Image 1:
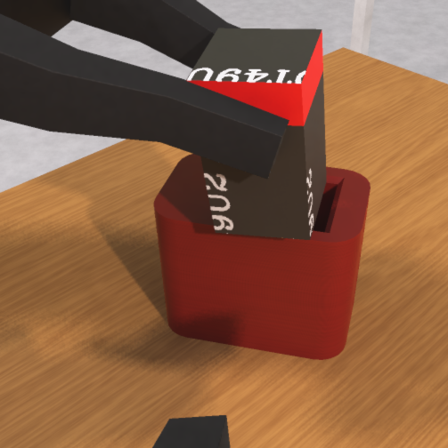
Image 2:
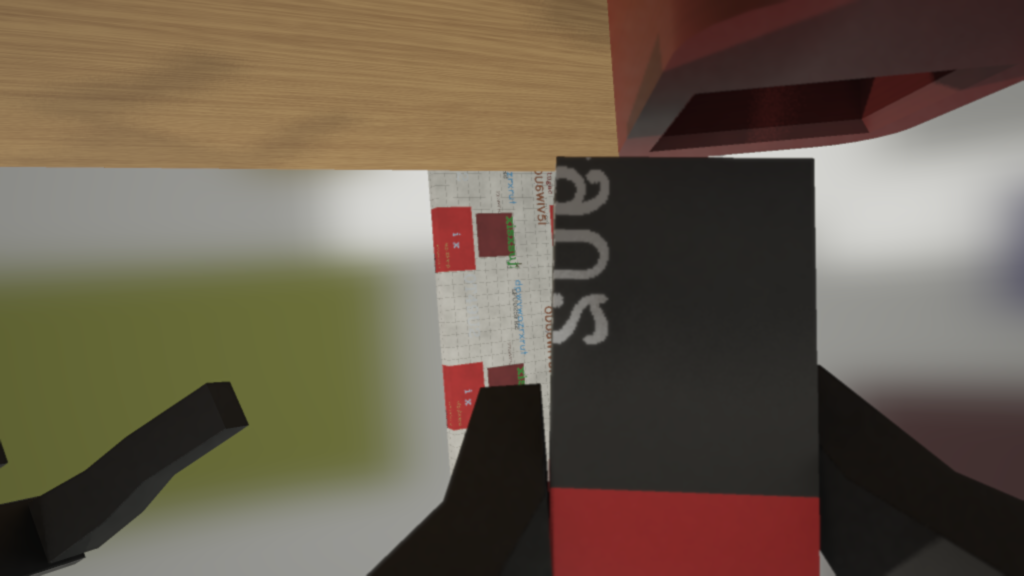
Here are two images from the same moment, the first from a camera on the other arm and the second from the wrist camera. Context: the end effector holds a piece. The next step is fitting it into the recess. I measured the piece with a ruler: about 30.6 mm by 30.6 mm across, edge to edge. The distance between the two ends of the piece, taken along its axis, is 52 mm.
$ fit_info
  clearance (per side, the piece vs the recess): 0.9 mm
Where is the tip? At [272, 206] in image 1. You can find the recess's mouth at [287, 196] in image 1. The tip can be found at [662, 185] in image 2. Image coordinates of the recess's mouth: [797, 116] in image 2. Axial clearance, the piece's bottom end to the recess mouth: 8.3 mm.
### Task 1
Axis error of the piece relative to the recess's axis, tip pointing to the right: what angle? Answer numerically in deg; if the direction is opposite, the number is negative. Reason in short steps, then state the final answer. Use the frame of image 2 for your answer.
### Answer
Tip at [662, 185]
50 mm back along its center line: [660, 546]
If it were straight, that would be at [688, 535]
The difference has a component of 24.0 px to the left
At about 7.35 px/mm, that's 24.0 / 7.35 = 3.3 mm
Its tail end leans asin(3.3 / 50) = 4° that way, so its tip points to the right
So: +4

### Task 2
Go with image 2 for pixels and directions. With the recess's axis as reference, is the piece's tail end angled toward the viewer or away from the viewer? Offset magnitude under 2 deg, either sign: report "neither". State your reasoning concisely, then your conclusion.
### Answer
If it were straight, the piece would be seen about 83° from end-on
It's seen about 77° from end-on
Its tail end leans 83 - 77 = 6° toward the viewer, so its tip points away from the viewer
So: toward

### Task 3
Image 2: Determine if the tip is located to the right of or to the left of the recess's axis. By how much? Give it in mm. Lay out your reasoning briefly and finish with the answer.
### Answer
Tip at [662, 185], recess at [797, 116]
Gap along the axis ≈ 8.3 mm
Pushed straight in, it lands at [658, 127]
Its miss has a component of 139.7 px to the left
Scale that way ≈ 7.47 px/mm
Offset = 139.7 / 7.47 = 18.7 mm
So: left, 18.7 mm

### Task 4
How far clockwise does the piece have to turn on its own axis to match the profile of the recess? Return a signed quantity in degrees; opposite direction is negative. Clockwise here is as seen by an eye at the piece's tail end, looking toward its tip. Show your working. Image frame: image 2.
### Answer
Across its tip, its midline runs from [554, 184] to [772, 186]
Matched to the recess, that would run from [554, 185] to [772, 186]
So it's rolled about 0°
So: 0
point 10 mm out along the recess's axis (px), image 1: [288, 172]
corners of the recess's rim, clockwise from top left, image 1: [253, 168], [338, 179], [324, 228], [231, 215]
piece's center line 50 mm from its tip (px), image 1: [257, 59]
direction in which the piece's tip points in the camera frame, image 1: [0.09, 0.68, 0.73]
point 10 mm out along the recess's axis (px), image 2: [802, 187]
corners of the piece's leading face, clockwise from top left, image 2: [556, 155], [814, 157], [741, 208], [553, 206]
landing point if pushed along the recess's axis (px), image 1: [272, 227]
